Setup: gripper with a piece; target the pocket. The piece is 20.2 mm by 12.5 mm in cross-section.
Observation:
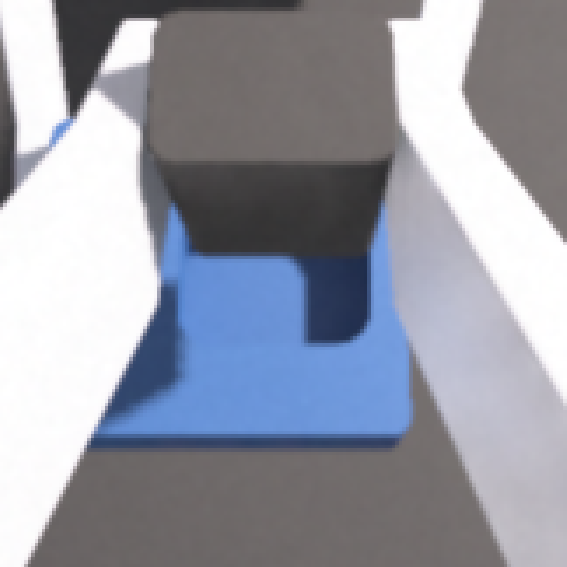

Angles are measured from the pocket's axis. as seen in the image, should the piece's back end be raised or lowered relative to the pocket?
it should be raised.
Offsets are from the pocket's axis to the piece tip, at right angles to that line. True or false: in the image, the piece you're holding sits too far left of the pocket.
False
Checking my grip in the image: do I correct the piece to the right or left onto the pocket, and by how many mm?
Left, 1.4 mm
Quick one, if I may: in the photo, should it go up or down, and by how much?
Down, 3.5 mm
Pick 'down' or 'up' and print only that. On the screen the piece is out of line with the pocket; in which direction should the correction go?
down
